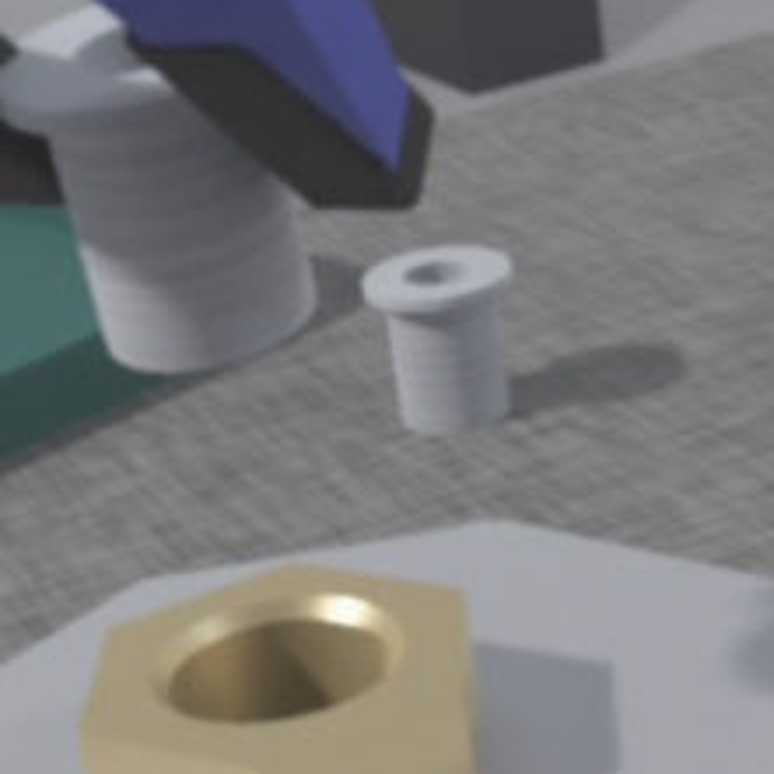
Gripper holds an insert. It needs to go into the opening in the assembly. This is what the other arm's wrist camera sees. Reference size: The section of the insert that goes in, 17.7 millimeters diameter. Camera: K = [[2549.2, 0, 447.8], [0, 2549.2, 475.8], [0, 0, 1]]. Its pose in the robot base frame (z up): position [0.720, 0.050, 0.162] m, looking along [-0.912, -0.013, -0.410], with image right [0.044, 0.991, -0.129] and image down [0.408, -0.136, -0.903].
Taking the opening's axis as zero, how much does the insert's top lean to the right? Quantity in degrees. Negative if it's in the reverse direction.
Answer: -4
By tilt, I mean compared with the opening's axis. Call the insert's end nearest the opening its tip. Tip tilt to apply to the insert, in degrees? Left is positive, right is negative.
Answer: +4°
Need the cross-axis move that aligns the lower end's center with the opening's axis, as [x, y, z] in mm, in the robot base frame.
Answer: [-0.2, 0.3, 0.0]
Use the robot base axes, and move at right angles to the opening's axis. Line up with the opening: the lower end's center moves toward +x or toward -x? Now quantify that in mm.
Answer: 0 mm
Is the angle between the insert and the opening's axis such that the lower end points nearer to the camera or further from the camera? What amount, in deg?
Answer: 6° further
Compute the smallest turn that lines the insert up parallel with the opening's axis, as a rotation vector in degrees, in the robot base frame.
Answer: [-3, -7, 0]
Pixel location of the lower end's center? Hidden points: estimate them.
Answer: (211, 317)
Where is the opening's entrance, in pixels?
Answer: (277, 657)
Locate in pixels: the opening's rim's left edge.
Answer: (165, 678)
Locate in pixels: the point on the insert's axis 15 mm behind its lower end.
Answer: (168, 154)
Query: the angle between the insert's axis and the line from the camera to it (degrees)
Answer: 64
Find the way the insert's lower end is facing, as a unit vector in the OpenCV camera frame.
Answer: [0.18, 0.84, 0.51]
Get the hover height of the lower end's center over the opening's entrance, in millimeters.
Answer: 32
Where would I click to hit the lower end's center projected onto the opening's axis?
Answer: (215, 316)
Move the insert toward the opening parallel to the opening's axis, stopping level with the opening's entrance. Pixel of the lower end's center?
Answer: (273, 659)
